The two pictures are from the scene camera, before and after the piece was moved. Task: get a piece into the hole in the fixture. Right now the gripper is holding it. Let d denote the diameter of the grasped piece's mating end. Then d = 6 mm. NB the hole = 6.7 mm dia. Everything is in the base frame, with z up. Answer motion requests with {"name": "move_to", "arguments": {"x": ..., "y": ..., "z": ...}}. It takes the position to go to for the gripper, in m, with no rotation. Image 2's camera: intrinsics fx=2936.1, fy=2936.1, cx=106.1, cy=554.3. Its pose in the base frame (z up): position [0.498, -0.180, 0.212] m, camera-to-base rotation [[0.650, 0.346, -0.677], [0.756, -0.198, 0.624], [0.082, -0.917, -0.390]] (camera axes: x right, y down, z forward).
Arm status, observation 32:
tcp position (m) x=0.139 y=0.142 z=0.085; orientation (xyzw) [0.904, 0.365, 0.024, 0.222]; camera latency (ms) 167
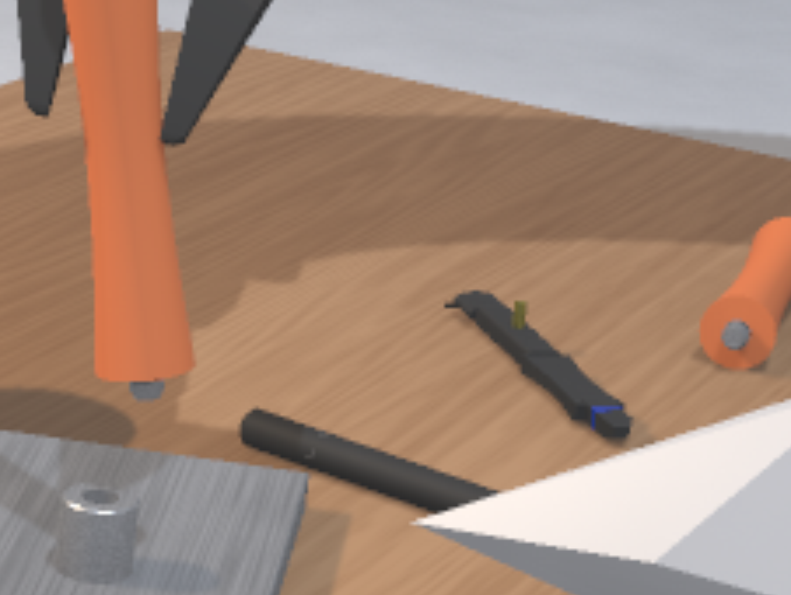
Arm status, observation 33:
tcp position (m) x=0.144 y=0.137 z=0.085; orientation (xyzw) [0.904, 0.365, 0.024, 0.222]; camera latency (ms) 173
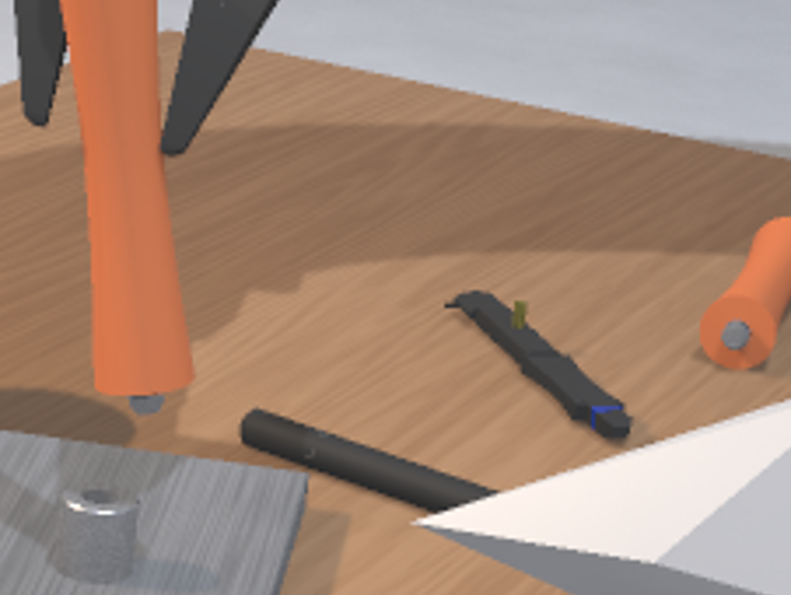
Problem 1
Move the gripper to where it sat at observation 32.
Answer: {"name": "move_to", "arguments": {"x": 0.139, "y": 0.142, "z": 0.085}}
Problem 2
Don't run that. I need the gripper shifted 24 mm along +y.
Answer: {"name": "move_to", "arguments": {"x": 0.144, "y": 0.161, "z": 0.085}}
